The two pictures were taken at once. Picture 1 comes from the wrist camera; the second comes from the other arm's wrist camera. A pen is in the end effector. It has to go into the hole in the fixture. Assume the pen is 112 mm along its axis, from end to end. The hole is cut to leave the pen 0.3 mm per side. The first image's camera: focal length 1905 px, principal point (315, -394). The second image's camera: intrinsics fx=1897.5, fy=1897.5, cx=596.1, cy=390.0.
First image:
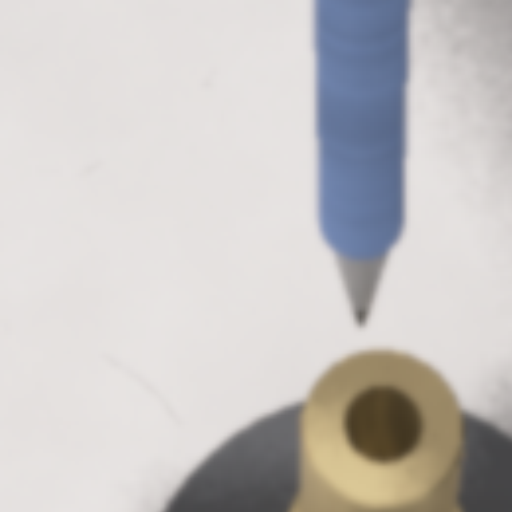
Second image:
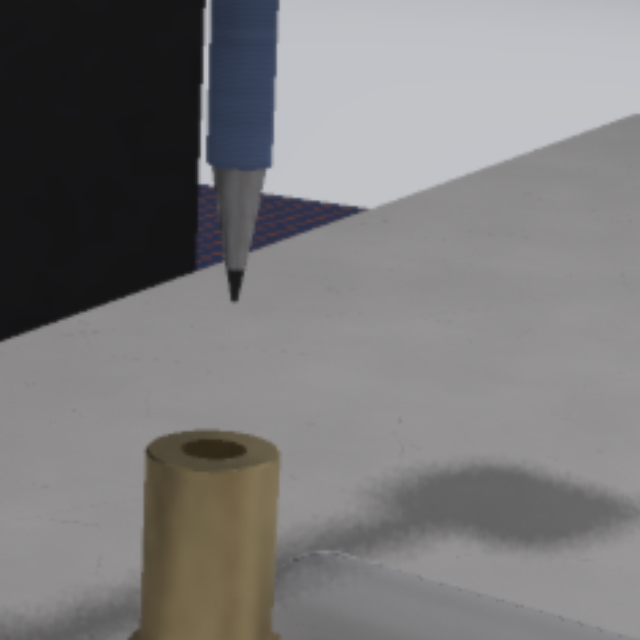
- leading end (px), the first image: (361, 324)
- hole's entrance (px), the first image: (383, 424)
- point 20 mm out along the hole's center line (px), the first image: (387, 342)
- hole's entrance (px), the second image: (213, 449)
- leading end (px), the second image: (234, 301)
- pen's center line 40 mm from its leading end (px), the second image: (243, 30)
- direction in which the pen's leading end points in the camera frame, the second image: [-0.09, 0.95, 0.30]
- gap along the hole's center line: 23.8 mm
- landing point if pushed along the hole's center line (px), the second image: (228, 454)
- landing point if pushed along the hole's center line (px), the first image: (357, 423)
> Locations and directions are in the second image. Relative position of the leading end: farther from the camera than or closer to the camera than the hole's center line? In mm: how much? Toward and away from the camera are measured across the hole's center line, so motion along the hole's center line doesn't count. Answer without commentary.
closer, 2.3 mm
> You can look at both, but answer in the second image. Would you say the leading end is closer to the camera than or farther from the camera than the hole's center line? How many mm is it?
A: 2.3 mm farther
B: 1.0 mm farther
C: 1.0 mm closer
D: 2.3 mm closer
D
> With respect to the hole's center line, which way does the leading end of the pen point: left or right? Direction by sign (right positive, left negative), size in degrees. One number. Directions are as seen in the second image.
0
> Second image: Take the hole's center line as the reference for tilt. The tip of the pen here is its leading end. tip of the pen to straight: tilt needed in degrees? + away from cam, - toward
-2°
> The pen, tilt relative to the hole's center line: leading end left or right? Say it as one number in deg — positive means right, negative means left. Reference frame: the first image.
1
